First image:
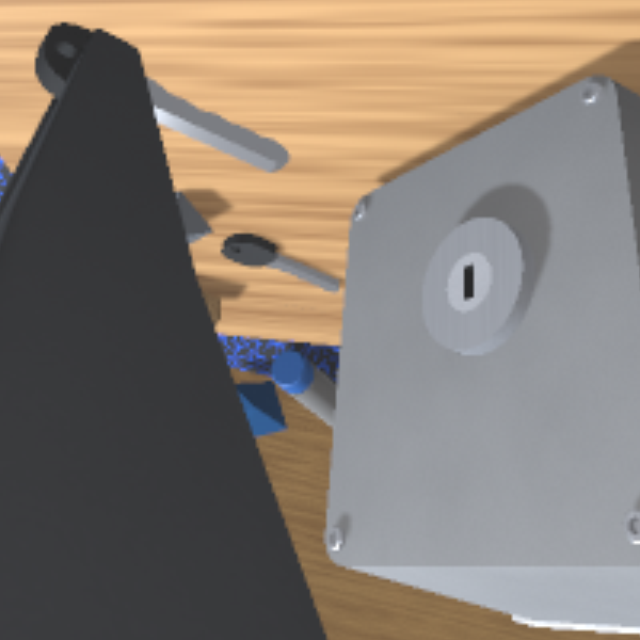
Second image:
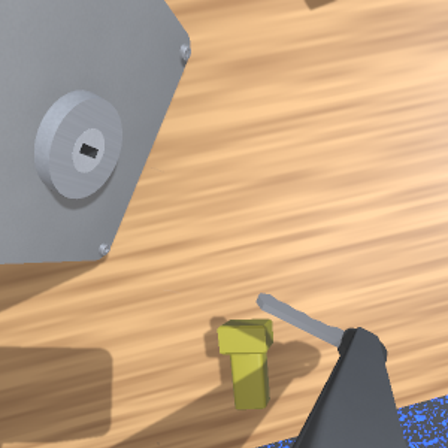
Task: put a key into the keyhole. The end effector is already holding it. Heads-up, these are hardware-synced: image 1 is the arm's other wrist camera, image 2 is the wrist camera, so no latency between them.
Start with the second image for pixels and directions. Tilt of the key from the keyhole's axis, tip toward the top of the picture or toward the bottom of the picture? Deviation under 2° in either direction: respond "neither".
neither

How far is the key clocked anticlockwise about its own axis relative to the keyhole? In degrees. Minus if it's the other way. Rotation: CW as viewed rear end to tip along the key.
+22

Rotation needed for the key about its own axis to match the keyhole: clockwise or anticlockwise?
Clockwise
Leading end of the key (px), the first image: [284, 160]
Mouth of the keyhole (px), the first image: [468, 281]
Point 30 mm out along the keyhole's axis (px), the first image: [363, 235]
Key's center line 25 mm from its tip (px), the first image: [169, 107]
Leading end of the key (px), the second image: [258, 297]
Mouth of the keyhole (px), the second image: [89, 151]
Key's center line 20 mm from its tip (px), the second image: [311, 324]
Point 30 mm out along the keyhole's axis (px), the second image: [188, 204]
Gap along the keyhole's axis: 61.5 mm
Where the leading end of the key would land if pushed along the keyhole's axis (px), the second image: [65, 200]
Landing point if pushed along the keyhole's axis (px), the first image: [526, 271]

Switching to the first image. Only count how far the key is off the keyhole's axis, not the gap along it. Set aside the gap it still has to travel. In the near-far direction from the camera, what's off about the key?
It's too near the camera.

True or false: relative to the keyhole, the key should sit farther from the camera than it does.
True

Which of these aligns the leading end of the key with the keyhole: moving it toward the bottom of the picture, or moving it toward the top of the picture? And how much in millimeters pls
Down, 7.2 mm

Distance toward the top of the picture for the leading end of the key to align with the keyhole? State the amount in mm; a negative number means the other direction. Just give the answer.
-7.2
